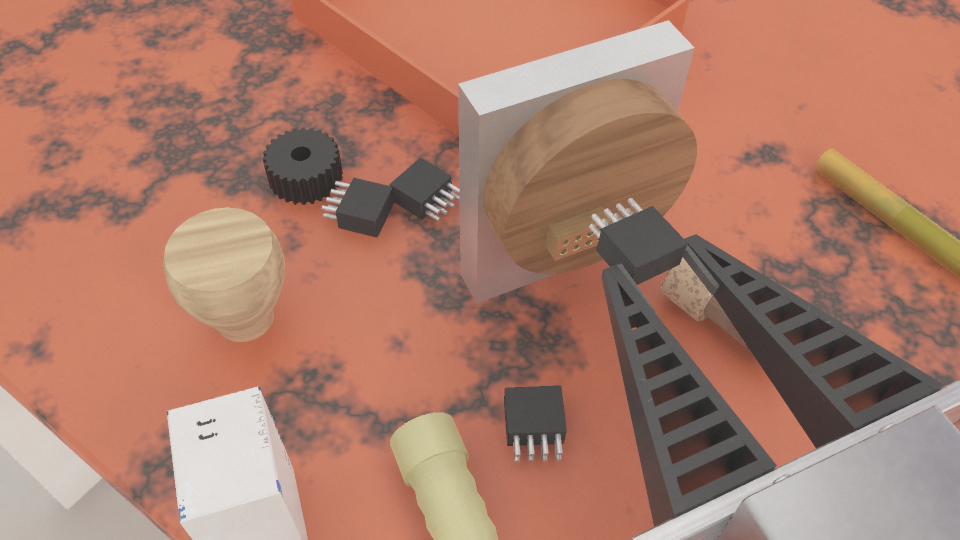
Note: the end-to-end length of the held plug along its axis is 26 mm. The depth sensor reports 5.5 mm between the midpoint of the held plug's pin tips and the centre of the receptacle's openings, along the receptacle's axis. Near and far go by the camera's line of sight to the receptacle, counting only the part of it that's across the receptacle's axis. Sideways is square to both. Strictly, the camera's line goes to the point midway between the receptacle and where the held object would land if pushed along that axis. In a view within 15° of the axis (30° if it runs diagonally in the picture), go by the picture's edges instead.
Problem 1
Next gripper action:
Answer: Tilt the held plug's back end 5 deg left and 3 deg towards the camera, pivoting on its leading end. Roll it 3 deg counterclockwise, as seen from its back end. Move the held plug 13.2 mm left and 14.2 mm away from the camera. Then slide it straight in.
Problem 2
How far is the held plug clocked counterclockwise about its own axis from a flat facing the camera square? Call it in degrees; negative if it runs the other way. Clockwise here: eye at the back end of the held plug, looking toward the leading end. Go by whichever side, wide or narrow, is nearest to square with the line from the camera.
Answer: -35
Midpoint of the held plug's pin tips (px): [610, 212]
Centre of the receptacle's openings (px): [583, 240]
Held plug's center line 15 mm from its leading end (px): [637, 242]
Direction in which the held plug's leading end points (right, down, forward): [-0.51, -0.69, 0.51]
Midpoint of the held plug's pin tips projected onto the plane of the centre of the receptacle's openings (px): [602, 201]
